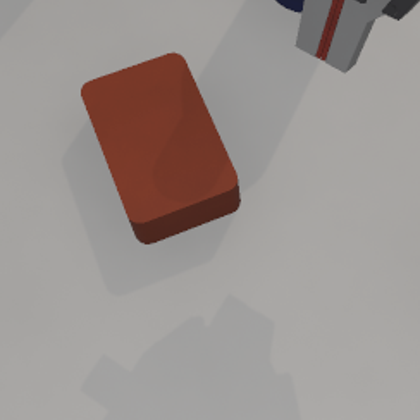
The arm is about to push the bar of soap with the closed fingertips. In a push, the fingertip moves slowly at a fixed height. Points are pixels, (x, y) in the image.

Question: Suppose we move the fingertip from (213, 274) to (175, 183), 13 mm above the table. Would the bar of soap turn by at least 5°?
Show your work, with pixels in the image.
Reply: In the image, it goes mostly up.
The center of mass is at (160, 146).
The push's line passes through the center of mass.
Pushing up, through the center of mass, slides it with almost no turn.
Answer: No.
